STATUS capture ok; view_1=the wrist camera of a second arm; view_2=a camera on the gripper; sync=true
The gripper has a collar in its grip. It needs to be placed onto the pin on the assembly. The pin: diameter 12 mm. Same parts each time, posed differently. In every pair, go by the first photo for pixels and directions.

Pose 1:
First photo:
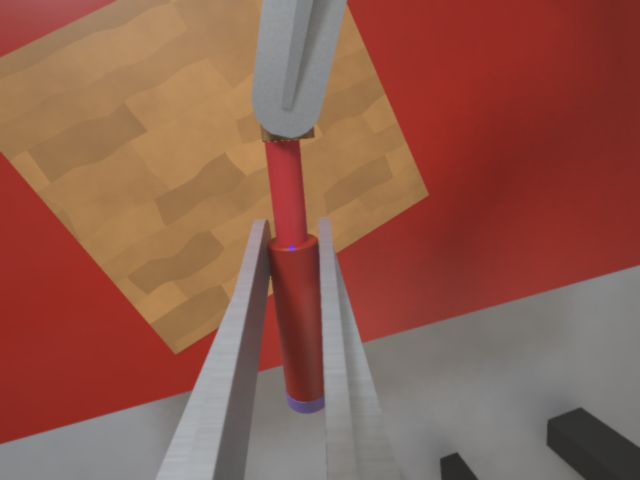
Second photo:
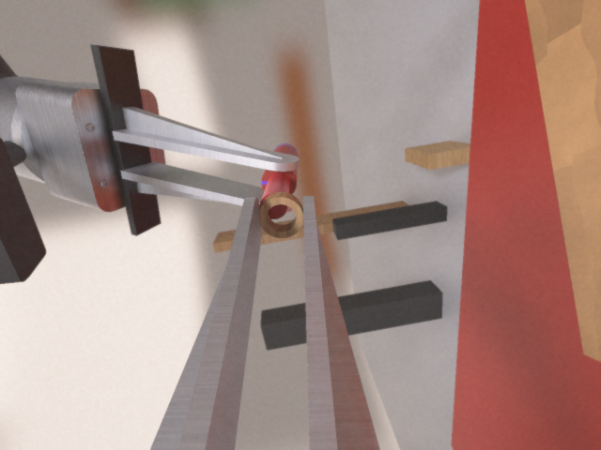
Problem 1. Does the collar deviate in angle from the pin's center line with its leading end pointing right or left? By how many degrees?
0°

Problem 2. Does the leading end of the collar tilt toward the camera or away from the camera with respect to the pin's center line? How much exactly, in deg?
0°

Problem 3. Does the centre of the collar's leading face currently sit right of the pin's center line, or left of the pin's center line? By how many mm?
right, 2.3 mm

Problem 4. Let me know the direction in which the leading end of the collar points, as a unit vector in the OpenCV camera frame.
[0.07, 0.95, 0.31]

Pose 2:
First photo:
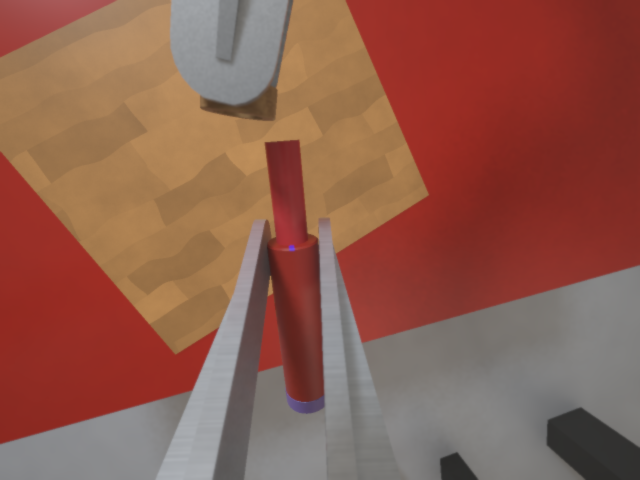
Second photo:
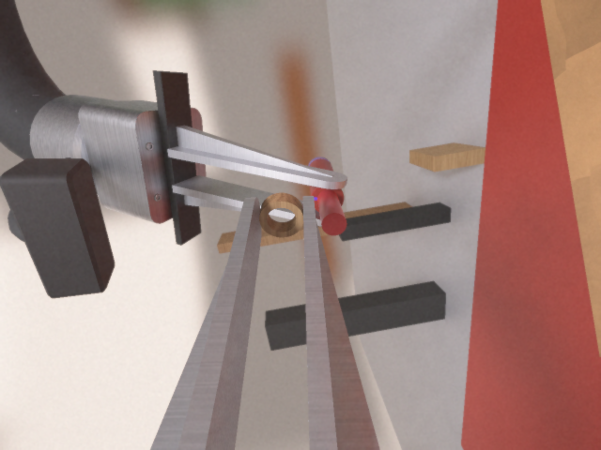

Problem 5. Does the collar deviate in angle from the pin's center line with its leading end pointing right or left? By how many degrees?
left, 12°

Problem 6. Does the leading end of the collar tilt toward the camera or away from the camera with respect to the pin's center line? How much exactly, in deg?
toward, 1°

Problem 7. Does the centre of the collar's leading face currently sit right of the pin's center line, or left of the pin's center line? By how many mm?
left, 11.5 mm

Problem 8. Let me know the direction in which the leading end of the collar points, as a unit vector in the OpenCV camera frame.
[-0.13, 0.95, 0.27]
